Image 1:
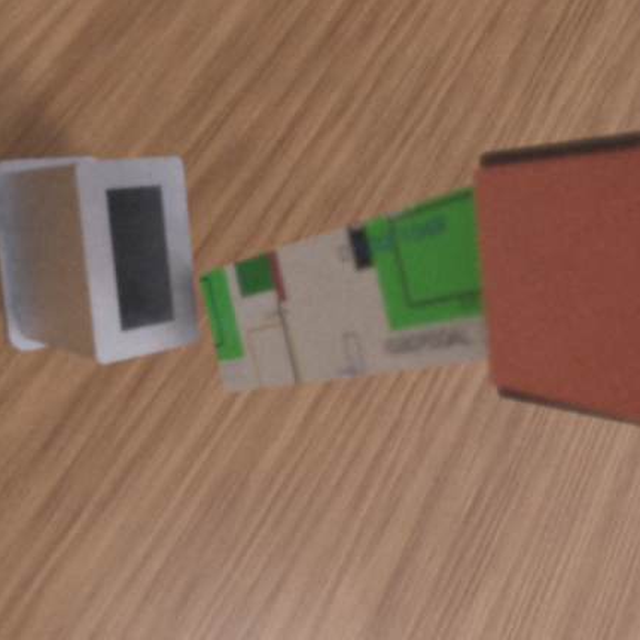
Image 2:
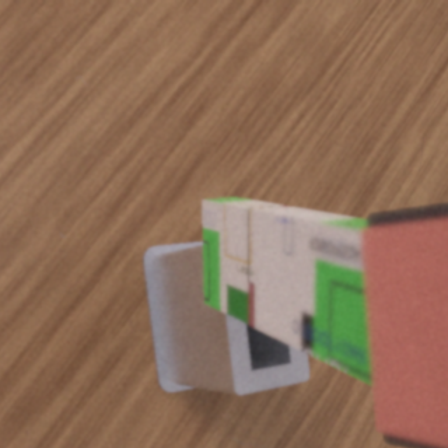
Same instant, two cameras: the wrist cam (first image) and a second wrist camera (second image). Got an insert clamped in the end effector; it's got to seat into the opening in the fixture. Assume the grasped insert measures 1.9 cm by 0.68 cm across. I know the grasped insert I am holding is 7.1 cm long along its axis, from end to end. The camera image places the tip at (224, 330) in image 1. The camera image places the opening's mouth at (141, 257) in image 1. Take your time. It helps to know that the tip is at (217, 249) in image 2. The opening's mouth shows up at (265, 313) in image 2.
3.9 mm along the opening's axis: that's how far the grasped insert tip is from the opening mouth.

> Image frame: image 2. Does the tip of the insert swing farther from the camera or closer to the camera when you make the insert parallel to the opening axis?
Closer
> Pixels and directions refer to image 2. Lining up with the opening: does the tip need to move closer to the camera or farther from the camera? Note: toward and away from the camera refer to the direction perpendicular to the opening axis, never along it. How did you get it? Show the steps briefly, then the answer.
Image 2: tip at (217, 249), opening at (265, 313)
Image 1: tip at (224, 330), opening at (141, 257)
Let g be the gap along the axis, d the offset away from image 2's camera, and s the offset downward in image 2
s ≈ -13.0 mm
In image 2 it looks -8.5 mm out along the axis: 0.53 g + 0.84 d + 0.07 s = -8.5
In image 1 it looks 13.9 mm out along the axis: 0.47 g - 0.87 d - 0.15 s = 13.9
Solving: g = 4.0 mm, d = -11.6 mm
Answer: Farther
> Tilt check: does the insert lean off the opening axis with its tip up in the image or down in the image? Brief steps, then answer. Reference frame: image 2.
Tip at (217, 249)
30 mm back along its center line: (304, 278)
If it were straight, that would be at (313, 230)
The difference has a component of 46.5 px down in the image
At about 6.76 px/mm, that's 46.5 / 6.76 = 6.9 mm
Its tail end leans asin(6.9 / 30) = 13° that way, so its tip points up in the image
Answer: Up
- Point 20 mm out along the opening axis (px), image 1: (213, 262)
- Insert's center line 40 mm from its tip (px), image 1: (412, 287)
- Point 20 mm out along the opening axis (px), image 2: (327, 311)
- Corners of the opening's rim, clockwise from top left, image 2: (238, 261), (278, 256), (291, 363), (251, 371)
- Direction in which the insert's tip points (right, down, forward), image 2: [-0.42, -0.23, 0.88]
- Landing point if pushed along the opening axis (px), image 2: (207, 251)
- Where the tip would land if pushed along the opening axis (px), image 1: (210, 328)
